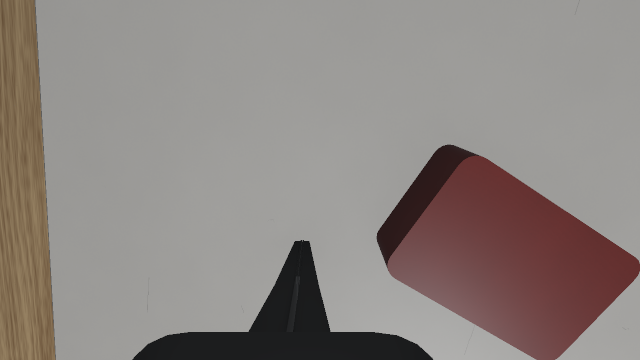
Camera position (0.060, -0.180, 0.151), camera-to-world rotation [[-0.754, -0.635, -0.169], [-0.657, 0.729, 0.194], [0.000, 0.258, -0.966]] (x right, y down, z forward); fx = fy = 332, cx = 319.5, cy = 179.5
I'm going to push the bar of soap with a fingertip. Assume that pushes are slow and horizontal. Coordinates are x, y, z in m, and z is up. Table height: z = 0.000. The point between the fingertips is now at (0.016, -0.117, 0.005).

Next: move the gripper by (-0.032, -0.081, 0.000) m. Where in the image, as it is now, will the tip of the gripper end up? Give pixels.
(471, 173)

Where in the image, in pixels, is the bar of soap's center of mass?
(497, 252)

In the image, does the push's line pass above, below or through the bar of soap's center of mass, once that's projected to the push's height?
Above it

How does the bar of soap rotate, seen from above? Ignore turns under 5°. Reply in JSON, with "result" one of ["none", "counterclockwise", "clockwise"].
{"result": "clockwise"}
